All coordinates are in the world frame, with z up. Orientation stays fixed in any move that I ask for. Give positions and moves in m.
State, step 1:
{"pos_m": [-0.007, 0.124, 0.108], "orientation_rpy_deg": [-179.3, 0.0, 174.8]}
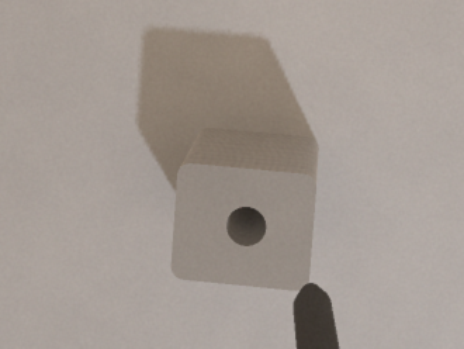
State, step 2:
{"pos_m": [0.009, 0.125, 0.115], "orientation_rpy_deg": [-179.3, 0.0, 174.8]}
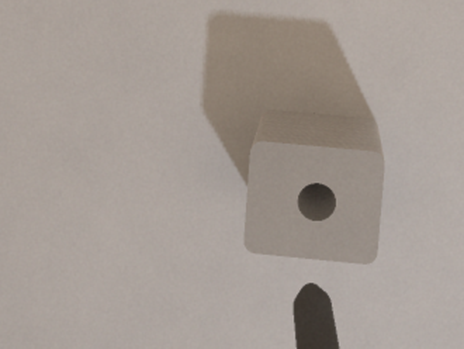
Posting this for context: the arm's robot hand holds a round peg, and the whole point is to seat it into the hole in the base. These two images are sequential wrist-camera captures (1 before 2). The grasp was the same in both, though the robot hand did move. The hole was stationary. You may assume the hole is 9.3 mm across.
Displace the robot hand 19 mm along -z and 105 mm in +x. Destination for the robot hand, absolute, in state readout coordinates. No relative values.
[0.114, 0.125, 0.096]

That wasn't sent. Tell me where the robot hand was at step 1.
[-0.007, 0.124, 0.108]
